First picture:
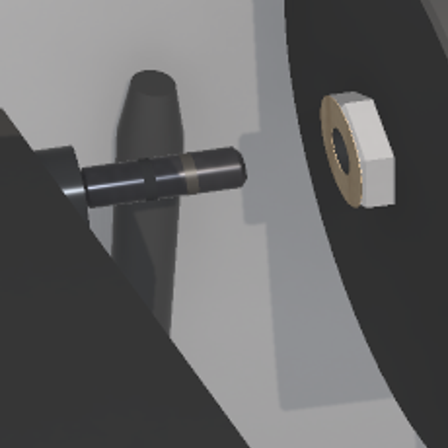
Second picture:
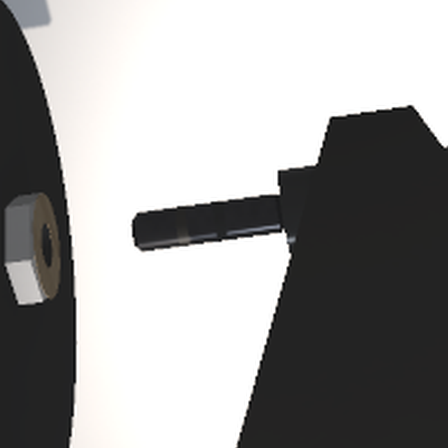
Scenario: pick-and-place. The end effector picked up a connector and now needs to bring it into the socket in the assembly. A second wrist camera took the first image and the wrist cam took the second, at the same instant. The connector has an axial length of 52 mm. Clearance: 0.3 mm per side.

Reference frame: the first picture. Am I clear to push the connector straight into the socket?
Yes. It's lined up and straight, so push it straight in.
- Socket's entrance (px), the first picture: [341, 150]
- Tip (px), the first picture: [242, 166]
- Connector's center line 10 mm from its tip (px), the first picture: [126, 182]
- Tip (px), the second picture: [134, 232]
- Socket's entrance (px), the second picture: [46, 245]
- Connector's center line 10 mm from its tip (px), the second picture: [241, 218]
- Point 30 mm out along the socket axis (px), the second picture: [367, 200]
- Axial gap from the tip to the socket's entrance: 8.4 mm
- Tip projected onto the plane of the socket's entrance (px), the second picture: [46, 245]
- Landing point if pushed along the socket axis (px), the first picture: [341, 152]
